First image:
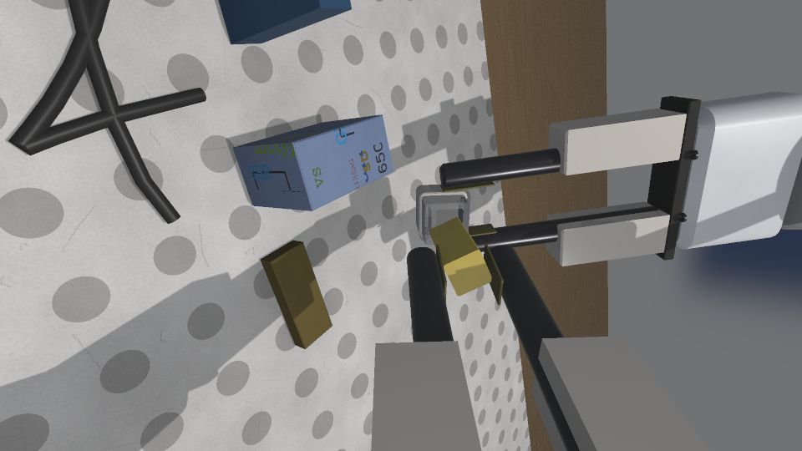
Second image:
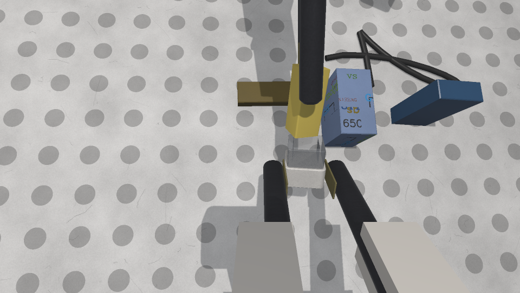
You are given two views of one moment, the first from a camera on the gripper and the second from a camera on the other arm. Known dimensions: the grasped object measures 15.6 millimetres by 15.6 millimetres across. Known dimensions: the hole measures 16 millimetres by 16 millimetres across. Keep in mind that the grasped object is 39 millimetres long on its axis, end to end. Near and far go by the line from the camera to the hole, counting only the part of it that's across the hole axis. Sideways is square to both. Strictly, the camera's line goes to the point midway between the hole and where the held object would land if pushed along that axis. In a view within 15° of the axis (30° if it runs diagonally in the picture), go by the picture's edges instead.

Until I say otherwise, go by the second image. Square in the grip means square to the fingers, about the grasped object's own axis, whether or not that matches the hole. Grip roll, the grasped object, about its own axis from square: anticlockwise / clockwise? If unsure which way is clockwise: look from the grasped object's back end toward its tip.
Anticlockwise
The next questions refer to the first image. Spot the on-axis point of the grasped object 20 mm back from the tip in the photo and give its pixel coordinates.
(458, 253)
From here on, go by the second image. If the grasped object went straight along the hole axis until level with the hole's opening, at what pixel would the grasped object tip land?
(300, 141)
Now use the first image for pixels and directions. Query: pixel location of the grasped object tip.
(449, 236)
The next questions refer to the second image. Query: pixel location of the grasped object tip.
(301, 131)
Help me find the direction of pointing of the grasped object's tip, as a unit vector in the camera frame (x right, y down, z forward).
[-0.06, 0.87, 0.48]
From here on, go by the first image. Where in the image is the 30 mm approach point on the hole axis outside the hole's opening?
(460, 251)
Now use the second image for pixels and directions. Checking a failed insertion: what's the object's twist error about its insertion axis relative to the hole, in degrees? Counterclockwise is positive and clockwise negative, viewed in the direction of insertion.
24°
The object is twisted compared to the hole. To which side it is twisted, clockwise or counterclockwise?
Counterclockwise
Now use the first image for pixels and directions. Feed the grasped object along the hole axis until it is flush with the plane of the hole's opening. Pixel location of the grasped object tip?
(446, 230)
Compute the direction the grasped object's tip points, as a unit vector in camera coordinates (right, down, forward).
[-0.07, -0.34, 0.94]
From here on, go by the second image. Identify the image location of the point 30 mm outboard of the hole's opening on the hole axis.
(310, 95)
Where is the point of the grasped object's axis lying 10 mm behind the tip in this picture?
(303, 116)
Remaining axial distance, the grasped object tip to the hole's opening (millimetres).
7.0 mm
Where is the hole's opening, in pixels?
(306, 142)
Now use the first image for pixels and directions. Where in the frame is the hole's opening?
(447, 224)
